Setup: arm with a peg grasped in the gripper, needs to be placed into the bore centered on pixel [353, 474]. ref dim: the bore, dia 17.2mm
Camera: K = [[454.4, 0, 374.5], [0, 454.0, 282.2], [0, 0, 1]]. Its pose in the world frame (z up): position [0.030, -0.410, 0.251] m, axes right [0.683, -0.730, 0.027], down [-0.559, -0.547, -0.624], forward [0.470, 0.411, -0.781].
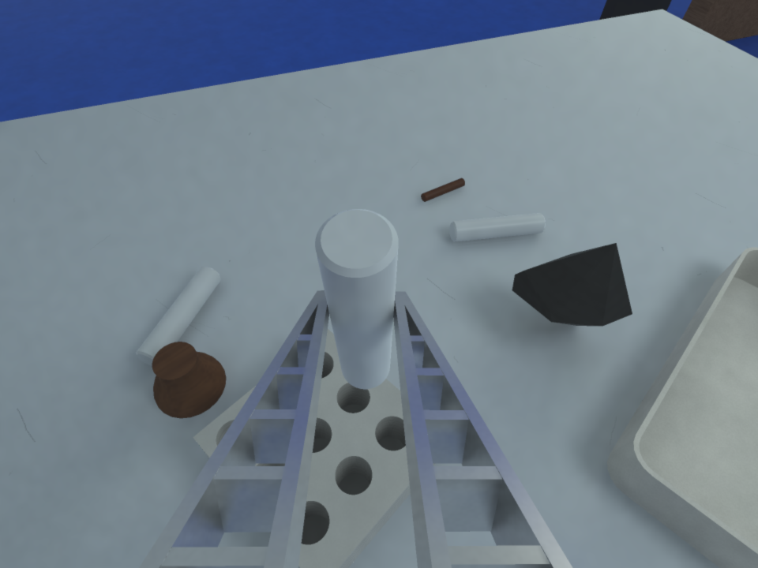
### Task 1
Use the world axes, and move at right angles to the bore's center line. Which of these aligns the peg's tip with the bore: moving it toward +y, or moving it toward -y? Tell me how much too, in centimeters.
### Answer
-y, 0.29 cm
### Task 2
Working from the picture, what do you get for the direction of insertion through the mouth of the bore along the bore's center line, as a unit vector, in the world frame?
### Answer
[0.00, 0.00, -1.00]
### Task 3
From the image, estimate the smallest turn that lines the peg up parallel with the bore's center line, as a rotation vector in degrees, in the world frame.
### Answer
[-5, 8, 0]
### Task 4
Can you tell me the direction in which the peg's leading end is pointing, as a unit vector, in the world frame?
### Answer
[0.14, 0.08, -0.99]
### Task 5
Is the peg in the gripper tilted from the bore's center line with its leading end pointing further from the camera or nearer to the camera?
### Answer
further
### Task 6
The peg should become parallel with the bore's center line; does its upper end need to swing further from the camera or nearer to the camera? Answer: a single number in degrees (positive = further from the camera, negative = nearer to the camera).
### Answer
9
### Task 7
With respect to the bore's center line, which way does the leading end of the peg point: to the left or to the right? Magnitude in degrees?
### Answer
right, 2°
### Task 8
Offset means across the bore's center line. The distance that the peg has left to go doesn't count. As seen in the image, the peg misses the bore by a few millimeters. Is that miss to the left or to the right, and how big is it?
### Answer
To the right, 4.6 mm
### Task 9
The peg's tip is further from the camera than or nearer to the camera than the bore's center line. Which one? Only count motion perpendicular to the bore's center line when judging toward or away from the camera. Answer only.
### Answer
further
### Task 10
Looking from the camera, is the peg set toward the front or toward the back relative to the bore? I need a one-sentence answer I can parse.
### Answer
It is set toward the back.
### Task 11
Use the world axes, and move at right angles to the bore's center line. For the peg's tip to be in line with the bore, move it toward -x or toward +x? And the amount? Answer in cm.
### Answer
-x, 0.96 cm
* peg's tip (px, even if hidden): (365, 366)
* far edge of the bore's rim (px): (353, 455)
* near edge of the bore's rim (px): (353, 494)
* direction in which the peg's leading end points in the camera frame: [0.01, 0.49, 0.87]
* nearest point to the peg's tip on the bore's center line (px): (351, 392)
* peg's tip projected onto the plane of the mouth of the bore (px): (363, 455)
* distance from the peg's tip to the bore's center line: 1.00 cm
